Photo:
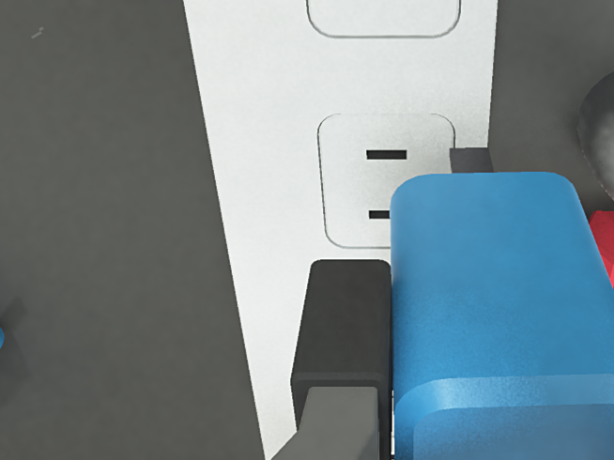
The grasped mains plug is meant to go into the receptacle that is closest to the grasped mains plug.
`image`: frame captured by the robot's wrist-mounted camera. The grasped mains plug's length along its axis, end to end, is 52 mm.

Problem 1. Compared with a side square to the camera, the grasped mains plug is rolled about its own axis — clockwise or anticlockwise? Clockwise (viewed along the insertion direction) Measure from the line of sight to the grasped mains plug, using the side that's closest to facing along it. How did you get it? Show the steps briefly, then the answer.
Across its tip, its midline runs from (447, 181) to (485, 180)
Square to the camera, that would run from (448, 184) to (485, 178)
So it's rolled about 11° clockwise
=> Clockwise
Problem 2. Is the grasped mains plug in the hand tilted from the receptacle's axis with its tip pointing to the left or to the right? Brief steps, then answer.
Tip at (466, 181)
30 mm back along its center line: (490, 318)
If it were straight, that would be at (483, 312)
The difference has a component of 7.5 px to the right
At about 7.64 px/mm, that's 7.5 / 7.64 = 1.0 mm
Its rear end leans asin(1.0 / 30) = 2° that way, so its tip points to the left
=> Left
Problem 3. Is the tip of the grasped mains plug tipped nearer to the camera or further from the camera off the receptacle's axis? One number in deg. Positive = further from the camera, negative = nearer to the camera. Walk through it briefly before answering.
Tip at (466, 181)
30 mm back along its center line: (490, 318)
If it were straight, that would be at (483, 312)
The difference has a component of 7.3 px further from the camera
At about 5.49 px/mm, that's 7.3 / 5.49 = 1.3 mm
Its rear end leans asin(1.3 / 30) = 2° that way, so its tip points nearer to the camera
=> -2
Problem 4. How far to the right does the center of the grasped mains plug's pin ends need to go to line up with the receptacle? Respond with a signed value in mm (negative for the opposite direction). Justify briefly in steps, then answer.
Tip at (466, 181), receptacle at (387, 185)
Gap along the axis ≈ 2.8 mm
Pushed straight in, it lands at (465, 171)
Its miss has a component of 78.6 px to the right
Scale that way ≈ 5.81 px/mm
Offset = 78.6 / 5.81 = 13.5 mm
=> -13.5
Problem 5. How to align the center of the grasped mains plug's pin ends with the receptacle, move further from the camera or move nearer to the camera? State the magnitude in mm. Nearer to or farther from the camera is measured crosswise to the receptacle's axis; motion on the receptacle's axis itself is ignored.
Further, 2.2 mm
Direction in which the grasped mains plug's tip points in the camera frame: [-0.03, -0.56, 0.83]
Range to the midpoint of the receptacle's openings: 12.0 cm
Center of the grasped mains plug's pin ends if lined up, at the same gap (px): (386, 195)
